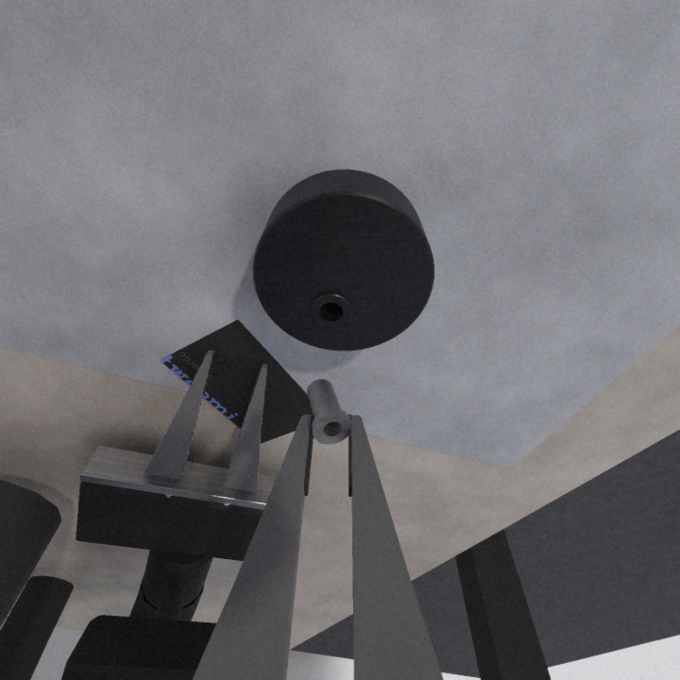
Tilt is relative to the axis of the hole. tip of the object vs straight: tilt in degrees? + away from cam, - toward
+11°
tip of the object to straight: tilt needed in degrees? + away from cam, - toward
-11°
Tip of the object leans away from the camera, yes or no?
Yes
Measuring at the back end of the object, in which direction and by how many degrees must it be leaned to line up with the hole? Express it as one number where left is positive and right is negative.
+13°
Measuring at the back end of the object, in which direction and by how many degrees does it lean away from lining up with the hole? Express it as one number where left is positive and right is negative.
-13°
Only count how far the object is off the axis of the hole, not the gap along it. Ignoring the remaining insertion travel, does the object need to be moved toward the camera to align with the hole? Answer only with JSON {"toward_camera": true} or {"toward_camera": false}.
{"toward_camera": true}
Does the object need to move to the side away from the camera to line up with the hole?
No
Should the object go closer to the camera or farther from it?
Closer
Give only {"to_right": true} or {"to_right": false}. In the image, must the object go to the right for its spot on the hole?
{"to_right": true}
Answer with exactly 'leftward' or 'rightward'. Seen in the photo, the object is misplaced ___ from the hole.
leftward
